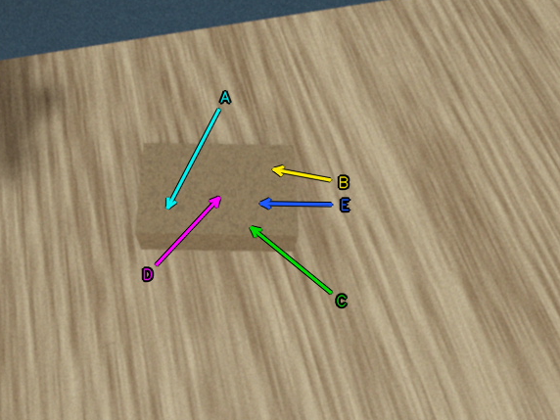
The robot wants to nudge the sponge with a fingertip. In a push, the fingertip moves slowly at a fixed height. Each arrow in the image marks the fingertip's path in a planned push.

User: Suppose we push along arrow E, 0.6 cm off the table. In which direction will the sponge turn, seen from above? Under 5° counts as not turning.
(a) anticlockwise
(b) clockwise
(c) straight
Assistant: c
